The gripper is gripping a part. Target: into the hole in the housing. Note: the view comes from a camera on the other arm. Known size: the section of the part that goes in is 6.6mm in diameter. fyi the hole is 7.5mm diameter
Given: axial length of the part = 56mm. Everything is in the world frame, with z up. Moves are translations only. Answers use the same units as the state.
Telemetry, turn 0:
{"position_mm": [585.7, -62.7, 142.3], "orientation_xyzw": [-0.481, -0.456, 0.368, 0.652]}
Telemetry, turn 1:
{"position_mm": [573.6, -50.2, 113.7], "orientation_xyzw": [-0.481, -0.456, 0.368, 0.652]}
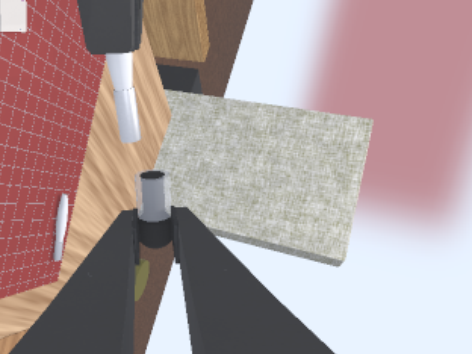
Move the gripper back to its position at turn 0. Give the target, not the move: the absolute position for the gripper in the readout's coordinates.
[585.7, -62.7, 142.3]
